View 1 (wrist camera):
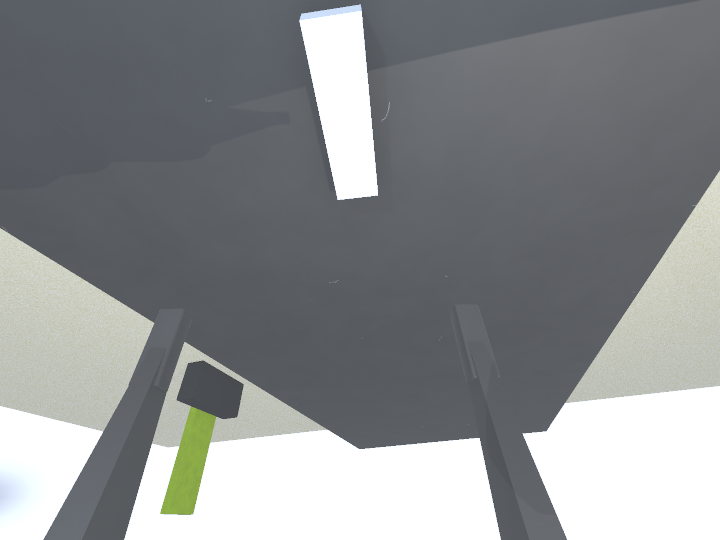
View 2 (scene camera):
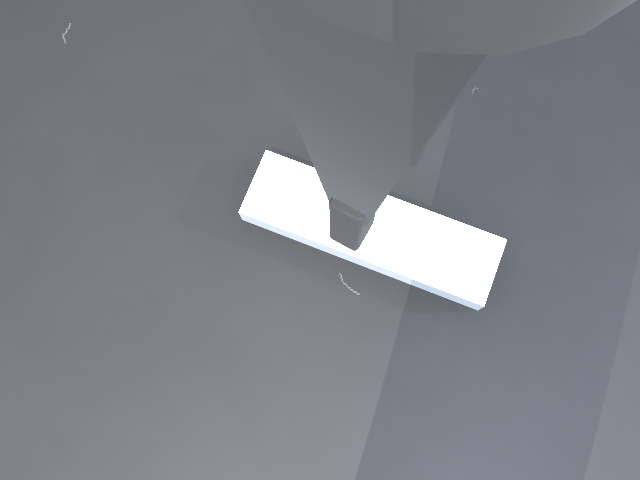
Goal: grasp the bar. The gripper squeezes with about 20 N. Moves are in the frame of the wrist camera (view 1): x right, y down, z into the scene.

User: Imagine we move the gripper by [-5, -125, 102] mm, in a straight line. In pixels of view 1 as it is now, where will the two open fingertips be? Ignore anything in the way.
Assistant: [259, 113] and [403, 114]

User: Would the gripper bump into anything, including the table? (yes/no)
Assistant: no
